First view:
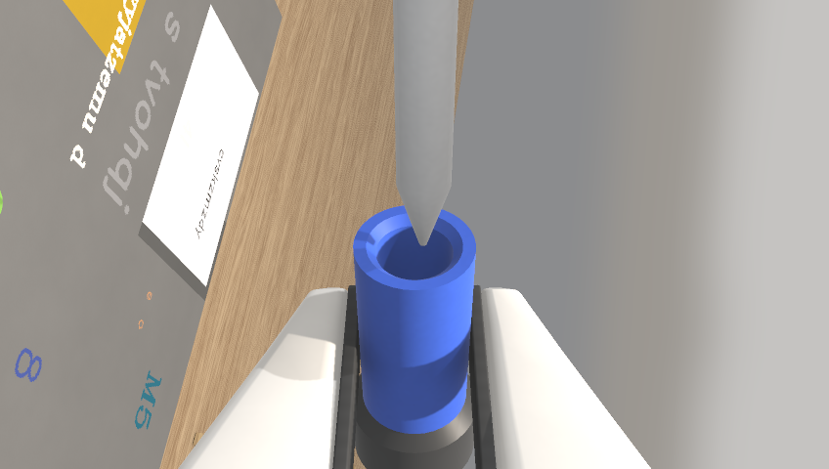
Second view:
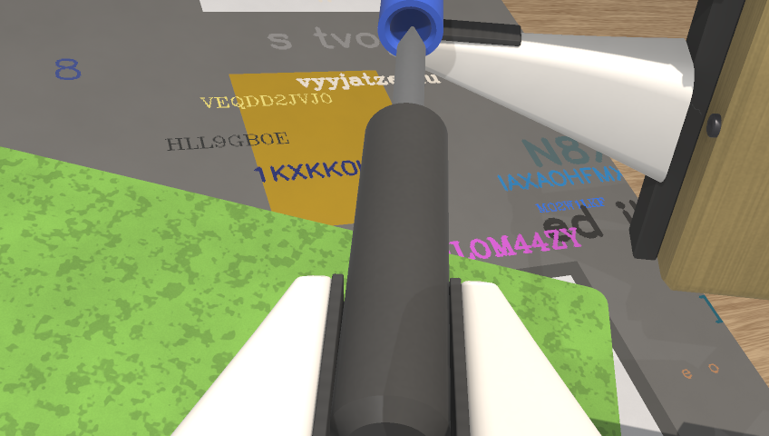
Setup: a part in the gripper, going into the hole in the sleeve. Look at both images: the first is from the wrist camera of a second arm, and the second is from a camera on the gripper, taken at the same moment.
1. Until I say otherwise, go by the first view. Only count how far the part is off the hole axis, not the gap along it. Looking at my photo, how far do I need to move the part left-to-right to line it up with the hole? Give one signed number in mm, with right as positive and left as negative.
-0.9 mm
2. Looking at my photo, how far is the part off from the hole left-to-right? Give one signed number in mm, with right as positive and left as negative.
+0.9 mm
